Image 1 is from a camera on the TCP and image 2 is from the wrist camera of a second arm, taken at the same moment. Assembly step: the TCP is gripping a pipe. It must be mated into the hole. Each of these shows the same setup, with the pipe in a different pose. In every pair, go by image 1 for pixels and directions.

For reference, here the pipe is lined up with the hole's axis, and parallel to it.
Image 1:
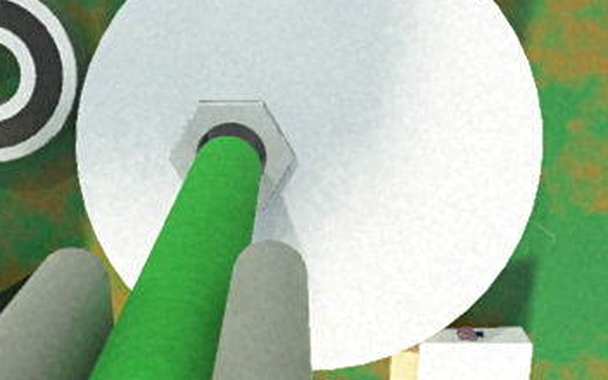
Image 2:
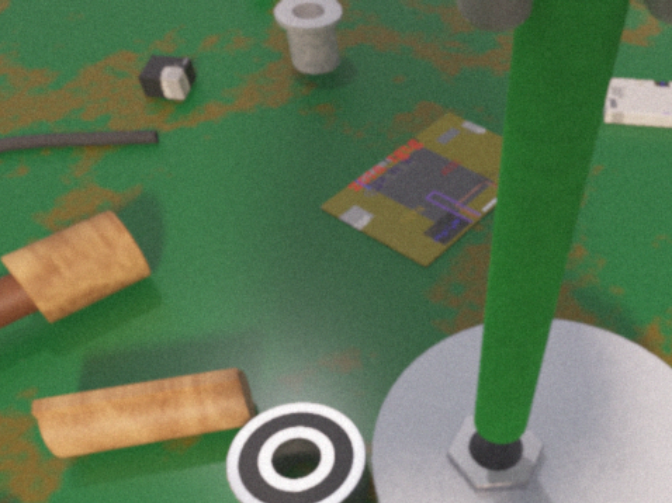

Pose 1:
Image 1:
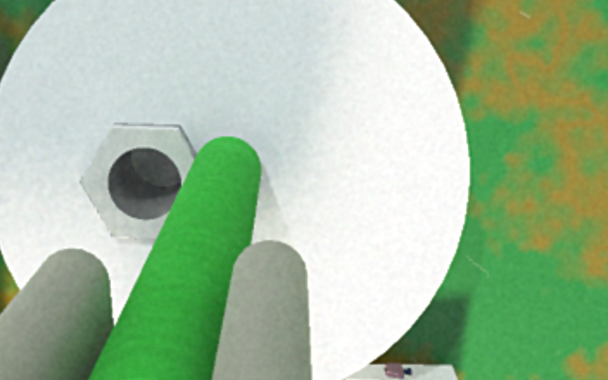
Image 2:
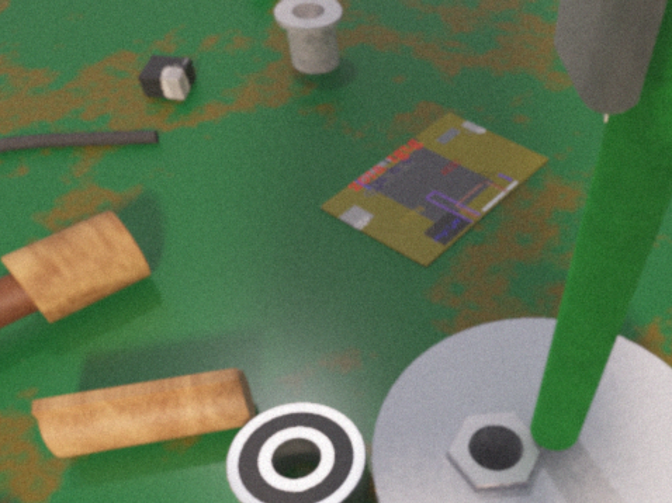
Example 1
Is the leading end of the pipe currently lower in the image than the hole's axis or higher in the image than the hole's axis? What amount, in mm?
higher, 3 mm
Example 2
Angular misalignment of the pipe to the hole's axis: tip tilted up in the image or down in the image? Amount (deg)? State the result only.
0°
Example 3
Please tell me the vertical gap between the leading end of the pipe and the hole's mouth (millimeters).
1 mm

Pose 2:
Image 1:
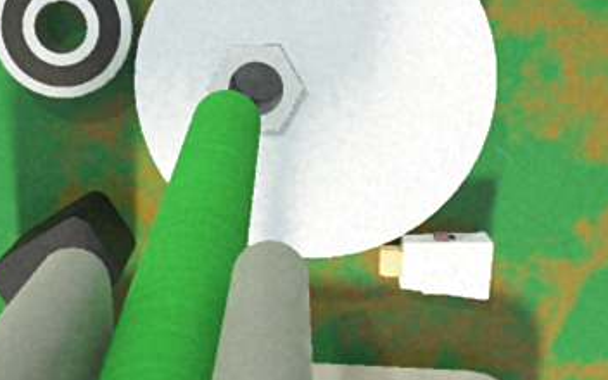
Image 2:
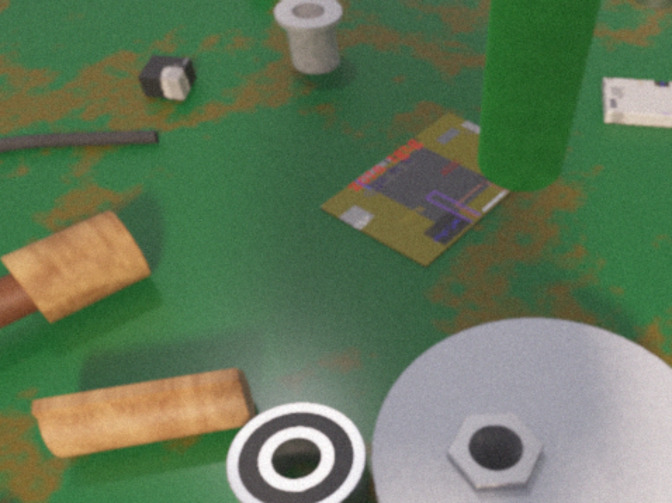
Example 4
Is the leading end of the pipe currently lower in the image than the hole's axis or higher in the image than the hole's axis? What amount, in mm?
higher, 4 mm
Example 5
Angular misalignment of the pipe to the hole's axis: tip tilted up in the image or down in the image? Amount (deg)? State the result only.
up, 5°
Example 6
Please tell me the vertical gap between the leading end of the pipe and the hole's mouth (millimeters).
69 mm

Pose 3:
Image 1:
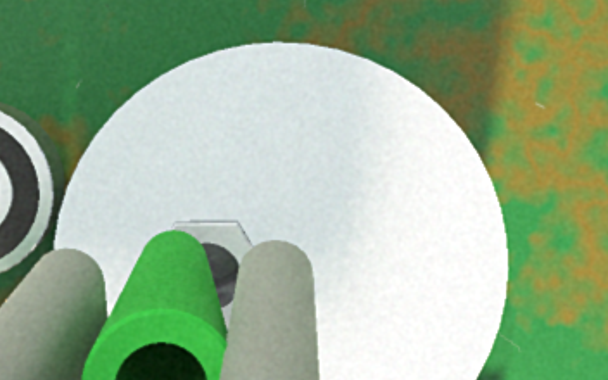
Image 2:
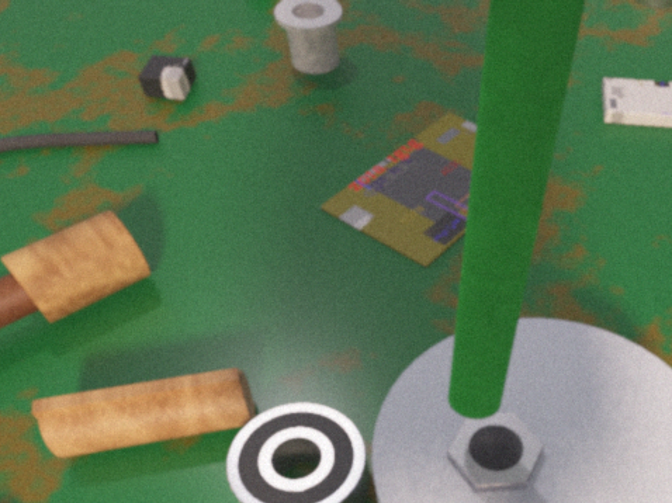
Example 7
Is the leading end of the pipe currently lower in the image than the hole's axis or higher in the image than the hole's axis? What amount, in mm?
higher, 5 mm
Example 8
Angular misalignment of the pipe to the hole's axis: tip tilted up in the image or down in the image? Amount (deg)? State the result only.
down, 7°
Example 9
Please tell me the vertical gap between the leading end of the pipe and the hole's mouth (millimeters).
12 mm

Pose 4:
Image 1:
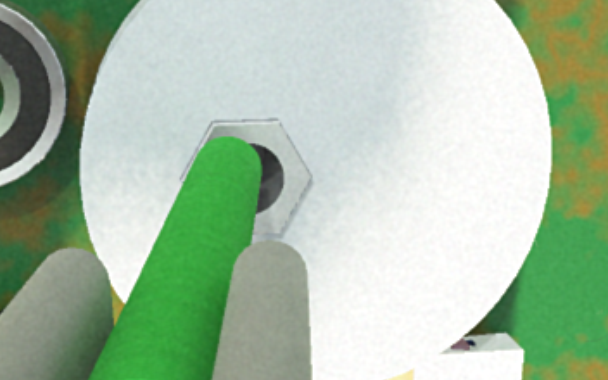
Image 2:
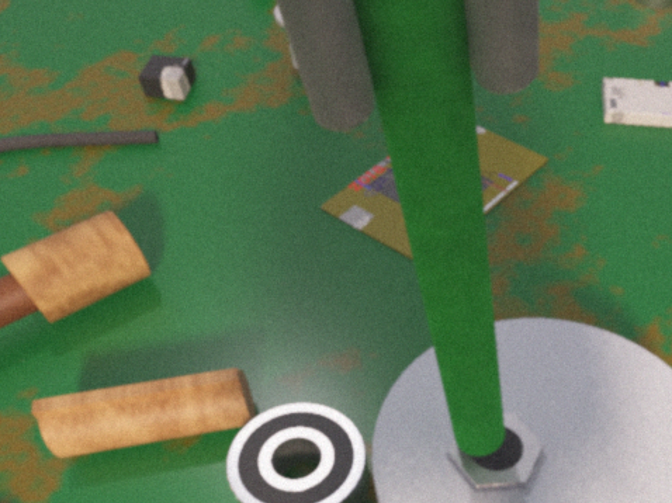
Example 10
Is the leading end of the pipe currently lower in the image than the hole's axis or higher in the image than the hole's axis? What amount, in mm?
higher, 2 mm
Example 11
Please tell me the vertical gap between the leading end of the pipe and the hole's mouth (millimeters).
2 mm

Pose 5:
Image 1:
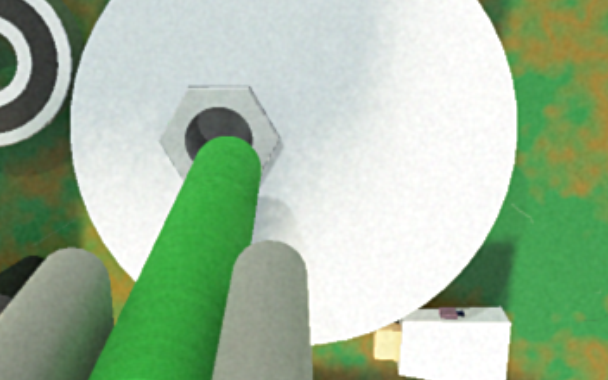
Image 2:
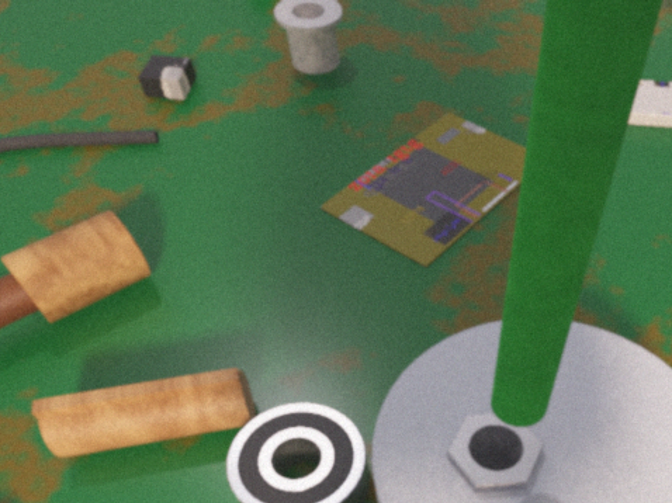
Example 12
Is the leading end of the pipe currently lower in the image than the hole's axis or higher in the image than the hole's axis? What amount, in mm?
lower, 2 mm
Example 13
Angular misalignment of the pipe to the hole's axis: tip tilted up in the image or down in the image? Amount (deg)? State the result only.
0°
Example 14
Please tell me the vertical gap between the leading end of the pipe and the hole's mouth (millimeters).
19 mm
